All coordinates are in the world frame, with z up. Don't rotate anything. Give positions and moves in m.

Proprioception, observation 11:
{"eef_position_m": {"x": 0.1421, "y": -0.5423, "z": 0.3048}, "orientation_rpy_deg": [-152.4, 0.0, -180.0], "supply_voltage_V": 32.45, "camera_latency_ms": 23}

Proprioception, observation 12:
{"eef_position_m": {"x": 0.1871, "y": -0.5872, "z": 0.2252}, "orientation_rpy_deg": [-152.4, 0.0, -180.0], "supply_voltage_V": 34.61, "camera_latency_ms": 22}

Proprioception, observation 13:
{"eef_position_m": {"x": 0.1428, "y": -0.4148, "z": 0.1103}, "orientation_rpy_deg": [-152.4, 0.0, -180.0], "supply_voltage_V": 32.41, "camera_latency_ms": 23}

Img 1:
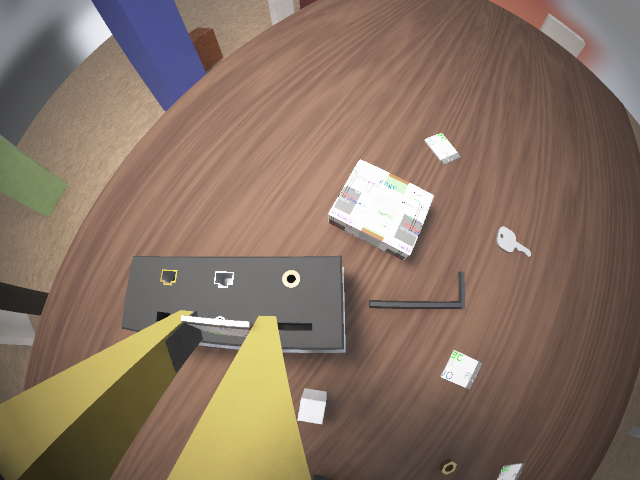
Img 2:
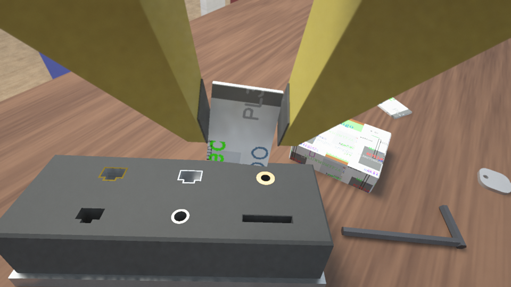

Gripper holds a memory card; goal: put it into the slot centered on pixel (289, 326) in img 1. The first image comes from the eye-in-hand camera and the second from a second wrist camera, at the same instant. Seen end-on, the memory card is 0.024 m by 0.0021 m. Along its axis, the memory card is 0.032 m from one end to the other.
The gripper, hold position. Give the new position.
{"x": 0.1428, "y": -0.4148, "z": 0.1103}
